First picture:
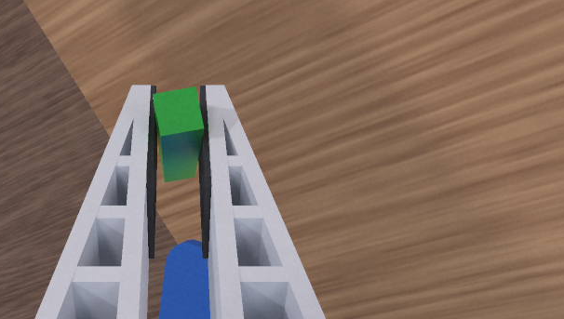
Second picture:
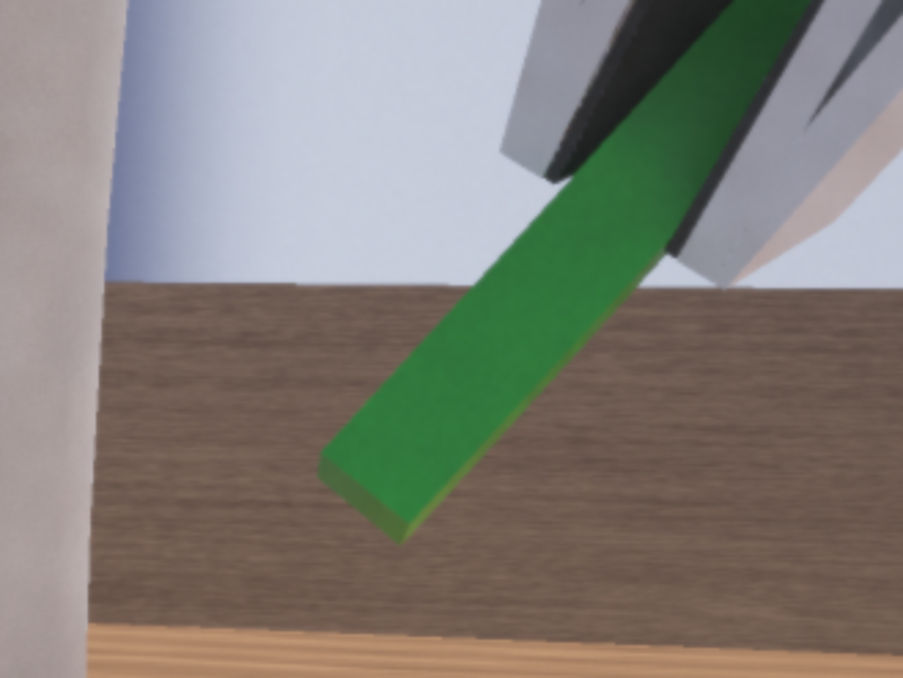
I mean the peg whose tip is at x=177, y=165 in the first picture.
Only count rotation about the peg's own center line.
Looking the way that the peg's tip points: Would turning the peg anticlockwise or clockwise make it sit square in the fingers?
Clockwise
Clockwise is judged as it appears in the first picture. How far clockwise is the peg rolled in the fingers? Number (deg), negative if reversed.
-10.5
